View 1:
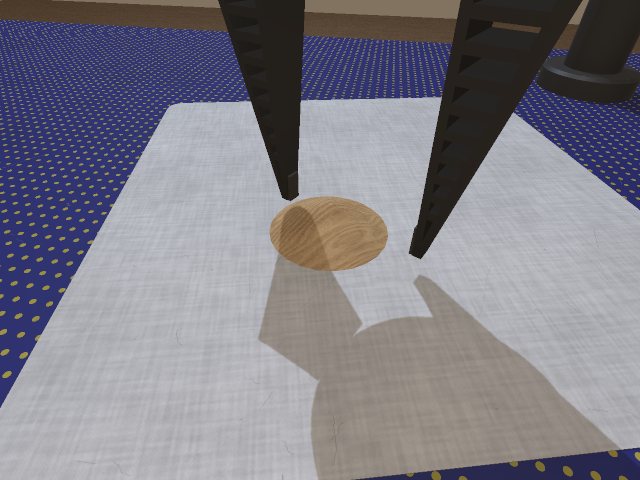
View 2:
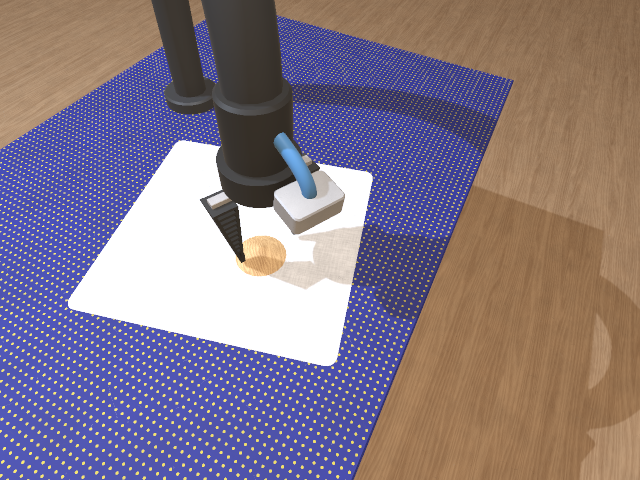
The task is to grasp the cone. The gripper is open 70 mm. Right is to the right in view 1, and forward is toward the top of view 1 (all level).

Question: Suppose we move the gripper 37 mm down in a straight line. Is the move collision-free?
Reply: No.
